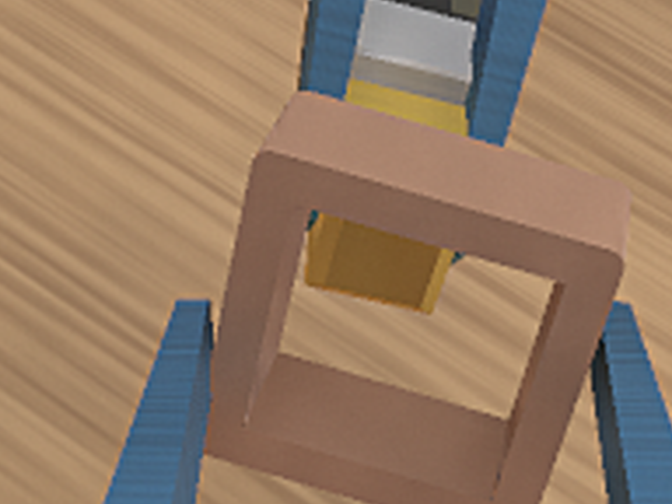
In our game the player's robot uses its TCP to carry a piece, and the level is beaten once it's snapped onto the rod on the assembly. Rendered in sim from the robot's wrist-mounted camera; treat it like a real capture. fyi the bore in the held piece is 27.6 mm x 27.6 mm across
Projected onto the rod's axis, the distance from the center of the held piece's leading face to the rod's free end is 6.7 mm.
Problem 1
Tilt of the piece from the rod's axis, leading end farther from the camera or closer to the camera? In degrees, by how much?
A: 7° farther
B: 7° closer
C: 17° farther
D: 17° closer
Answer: A
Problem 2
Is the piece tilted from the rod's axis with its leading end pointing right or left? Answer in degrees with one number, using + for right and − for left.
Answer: 9
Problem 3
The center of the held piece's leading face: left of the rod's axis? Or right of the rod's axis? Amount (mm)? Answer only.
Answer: Right, 4 mm
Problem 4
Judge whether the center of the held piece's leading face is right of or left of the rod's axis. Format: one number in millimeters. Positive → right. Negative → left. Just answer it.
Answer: 4
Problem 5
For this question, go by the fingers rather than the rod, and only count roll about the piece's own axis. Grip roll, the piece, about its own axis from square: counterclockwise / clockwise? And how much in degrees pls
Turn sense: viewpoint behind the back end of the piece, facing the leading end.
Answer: Clockwise, 13°
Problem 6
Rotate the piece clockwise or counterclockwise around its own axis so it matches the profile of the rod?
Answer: Clockwise
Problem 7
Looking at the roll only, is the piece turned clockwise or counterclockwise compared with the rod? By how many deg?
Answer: Counterclockwise, 3°
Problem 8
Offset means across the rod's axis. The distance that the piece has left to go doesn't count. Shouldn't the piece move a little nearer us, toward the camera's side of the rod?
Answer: No
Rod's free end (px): (385, 257)
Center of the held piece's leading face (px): (421, 284)
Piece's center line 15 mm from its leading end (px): (398, 353)
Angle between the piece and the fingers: 12°
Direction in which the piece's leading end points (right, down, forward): [0.17, -0.49, 0.85]
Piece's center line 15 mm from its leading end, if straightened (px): (422, 369)
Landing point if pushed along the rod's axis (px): (421, 250)
